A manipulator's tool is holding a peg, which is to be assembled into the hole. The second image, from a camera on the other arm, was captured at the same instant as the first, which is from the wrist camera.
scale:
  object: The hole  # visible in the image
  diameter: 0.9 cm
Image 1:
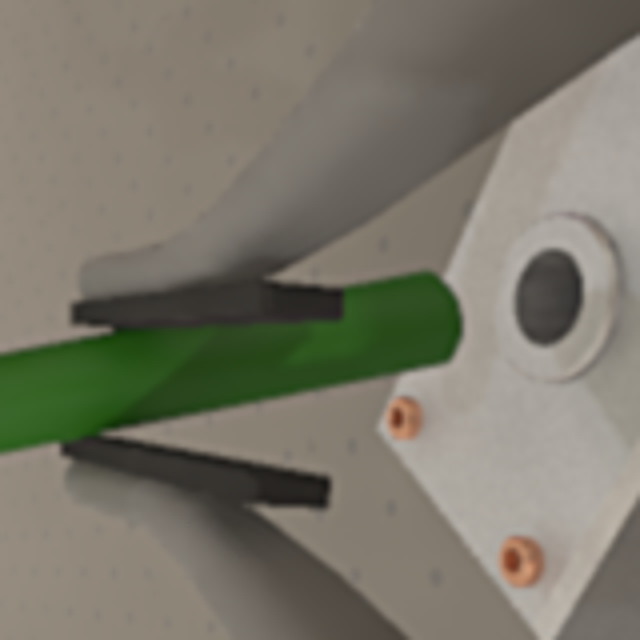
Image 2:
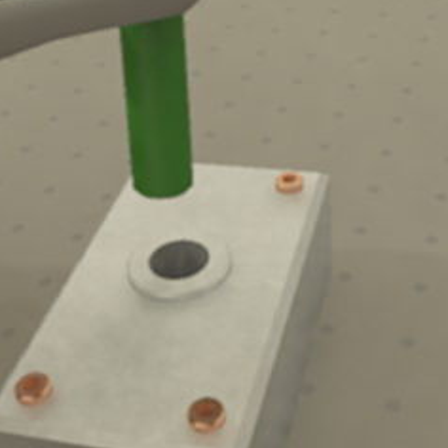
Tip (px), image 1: (443, 315)
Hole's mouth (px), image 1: (547, 297)
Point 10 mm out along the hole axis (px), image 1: (448, 288)
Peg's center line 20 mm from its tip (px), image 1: (224, 359)
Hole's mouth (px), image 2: (178, 259)
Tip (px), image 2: (163, 191)
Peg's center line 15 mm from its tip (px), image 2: (156, 85)
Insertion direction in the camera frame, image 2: [0.09, 0.80, 0.59]
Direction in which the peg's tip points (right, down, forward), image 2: [0.04, 0.94, 0.34]
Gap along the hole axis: 10.5 mm
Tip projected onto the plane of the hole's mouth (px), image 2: (173, 249)
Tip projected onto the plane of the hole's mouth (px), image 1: (547, 325)
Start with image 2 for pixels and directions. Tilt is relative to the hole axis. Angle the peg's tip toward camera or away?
away
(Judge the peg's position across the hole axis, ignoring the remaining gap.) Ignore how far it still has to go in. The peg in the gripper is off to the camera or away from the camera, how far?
Away from the camera, 2.4 mm.
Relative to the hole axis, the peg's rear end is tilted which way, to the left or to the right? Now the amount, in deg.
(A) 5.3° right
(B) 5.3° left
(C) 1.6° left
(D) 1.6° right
A
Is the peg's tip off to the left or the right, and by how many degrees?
The left, 5.3°
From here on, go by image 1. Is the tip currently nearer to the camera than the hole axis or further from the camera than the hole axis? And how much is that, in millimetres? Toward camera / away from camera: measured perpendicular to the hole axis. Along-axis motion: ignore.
0.4 mm nearer
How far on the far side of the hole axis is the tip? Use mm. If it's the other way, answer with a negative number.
-0.4
